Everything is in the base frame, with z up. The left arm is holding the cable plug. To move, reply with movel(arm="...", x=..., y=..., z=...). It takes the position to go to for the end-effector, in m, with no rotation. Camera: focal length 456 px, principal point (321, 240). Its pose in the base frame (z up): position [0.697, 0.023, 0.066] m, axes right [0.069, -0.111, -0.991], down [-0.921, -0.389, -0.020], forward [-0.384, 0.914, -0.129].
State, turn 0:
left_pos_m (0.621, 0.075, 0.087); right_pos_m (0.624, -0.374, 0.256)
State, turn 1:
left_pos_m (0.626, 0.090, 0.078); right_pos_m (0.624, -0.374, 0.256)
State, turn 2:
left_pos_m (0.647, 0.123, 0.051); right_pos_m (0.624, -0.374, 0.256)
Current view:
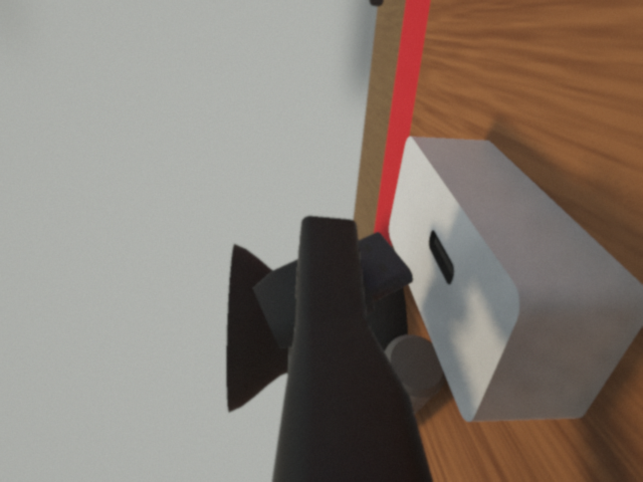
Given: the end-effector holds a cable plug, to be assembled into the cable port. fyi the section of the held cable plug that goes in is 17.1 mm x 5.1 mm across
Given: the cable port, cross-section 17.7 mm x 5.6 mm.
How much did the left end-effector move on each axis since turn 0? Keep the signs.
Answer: (0.026, 0.048, -0.036)

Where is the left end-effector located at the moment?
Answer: (0.647, 0.123, 0.051)
